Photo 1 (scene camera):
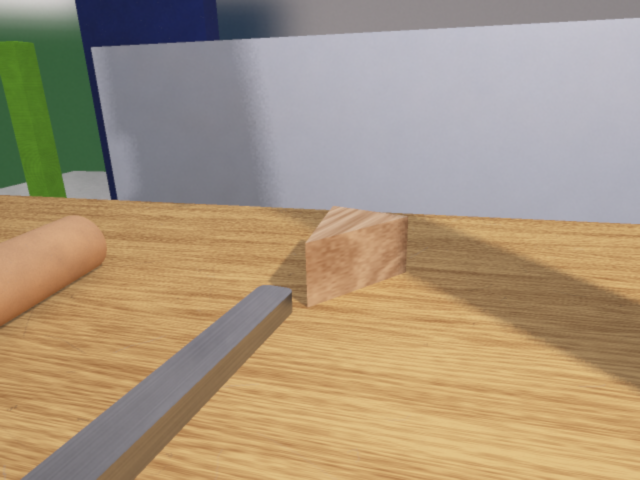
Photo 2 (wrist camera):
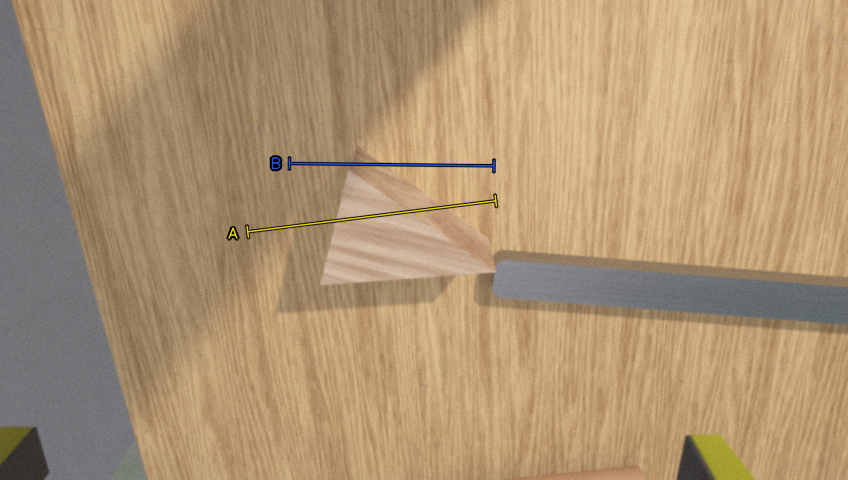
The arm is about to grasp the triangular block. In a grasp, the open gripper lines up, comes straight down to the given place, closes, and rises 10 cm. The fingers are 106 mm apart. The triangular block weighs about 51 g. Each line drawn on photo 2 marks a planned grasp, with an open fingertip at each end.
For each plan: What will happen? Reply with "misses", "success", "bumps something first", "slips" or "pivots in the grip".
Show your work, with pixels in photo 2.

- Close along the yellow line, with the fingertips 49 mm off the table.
Open fingertips: (247, 231) and (495, 200)
Way in: clear.
Between the pads: nothing. They close 10 mm short of it.
Answer: misses
